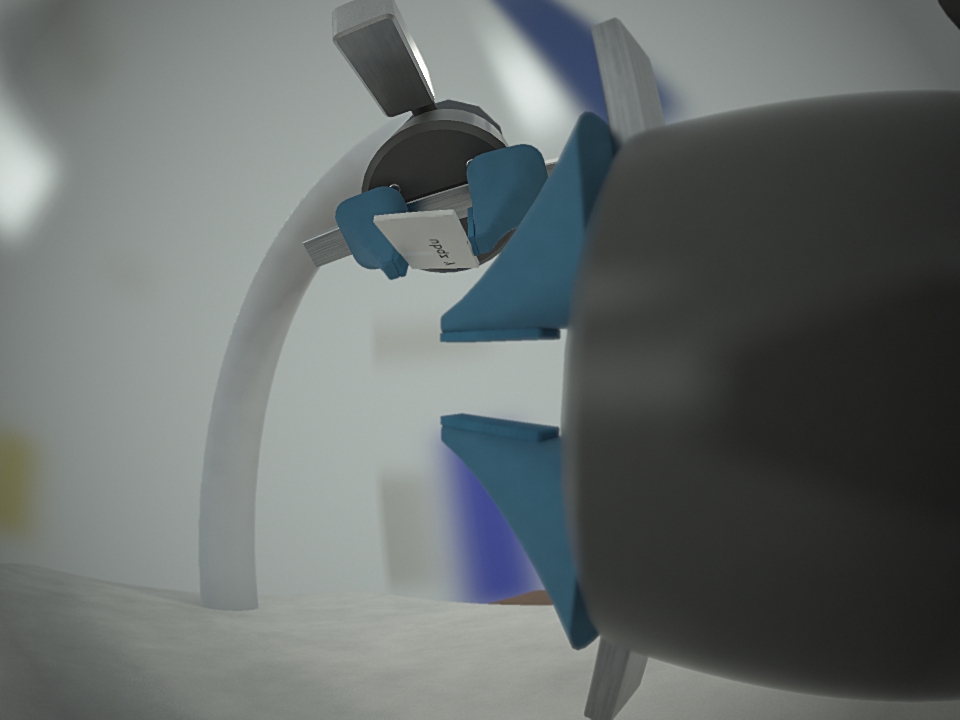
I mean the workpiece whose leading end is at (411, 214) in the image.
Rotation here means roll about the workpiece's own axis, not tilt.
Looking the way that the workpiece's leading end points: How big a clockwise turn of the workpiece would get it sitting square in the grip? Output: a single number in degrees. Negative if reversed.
17
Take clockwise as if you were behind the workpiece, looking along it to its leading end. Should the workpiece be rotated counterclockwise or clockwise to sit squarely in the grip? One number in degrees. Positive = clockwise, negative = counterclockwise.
17
